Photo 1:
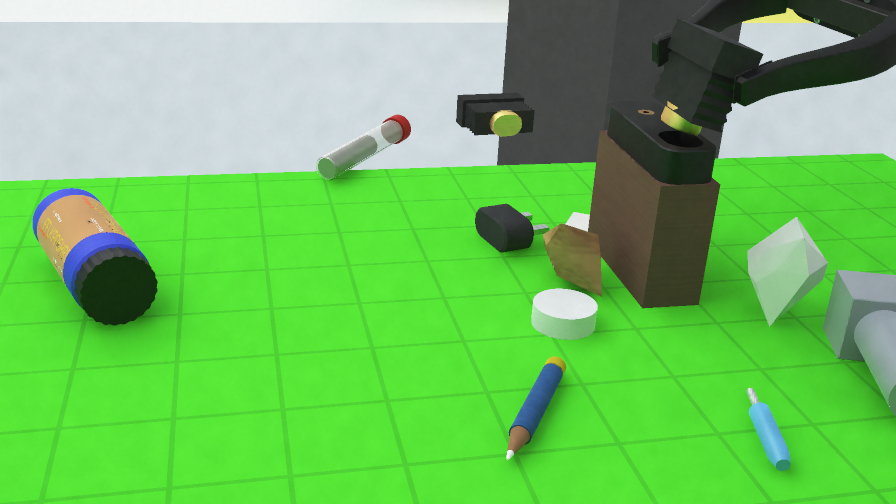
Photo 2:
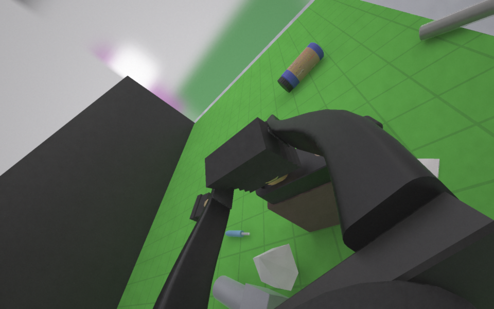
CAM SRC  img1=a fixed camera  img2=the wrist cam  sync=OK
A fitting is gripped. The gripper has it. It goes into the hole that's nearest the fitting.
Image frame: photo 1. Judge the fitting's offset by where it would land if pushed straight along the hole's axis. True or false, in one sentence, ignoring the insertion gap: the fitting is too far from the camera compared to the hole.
True, it is too far from the camera.
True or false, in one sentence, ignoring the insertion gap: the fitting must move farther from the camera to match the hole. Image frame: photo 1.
False, it must not move farther from the camera.
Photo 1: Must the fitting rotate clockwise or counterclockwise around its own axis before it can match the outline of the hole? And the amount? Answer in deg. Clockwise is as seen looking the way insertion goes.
0.7 degrees clockwise
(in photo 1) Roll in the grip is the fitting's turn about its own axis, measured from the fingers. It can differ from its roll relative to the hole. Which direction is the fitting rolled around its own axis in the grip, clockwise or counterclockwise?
clockwise
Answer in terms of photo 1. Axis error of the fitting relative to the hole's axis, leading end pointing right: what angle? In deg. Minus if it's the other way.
-14.6
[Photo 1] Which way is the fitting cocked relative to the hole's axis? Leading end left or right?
left
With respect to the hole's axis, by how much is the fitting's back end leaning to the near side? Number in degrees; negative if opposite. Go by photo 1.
-8.1
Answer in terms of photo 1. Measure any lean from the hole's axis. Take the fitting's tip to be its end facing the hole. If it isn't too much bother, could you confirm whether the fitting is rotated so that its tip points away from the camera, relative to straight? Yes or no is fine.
No
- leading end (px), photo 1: [678, 126]
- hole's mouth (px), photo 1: [680, 138]
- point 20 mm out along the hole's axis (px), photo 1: [686, 104]
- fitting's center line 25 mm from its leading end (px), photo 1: [696, 86]
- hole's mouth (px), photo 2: [270, 176]
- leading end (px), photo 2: [276, 172]
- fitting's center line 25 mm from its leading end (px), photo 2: [258, 165]
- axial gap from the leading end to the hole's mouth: 3.9 mm
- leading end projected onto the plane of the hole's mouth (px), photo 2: [279, 174]
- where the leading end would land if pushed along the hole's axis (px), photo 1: [677, 133]
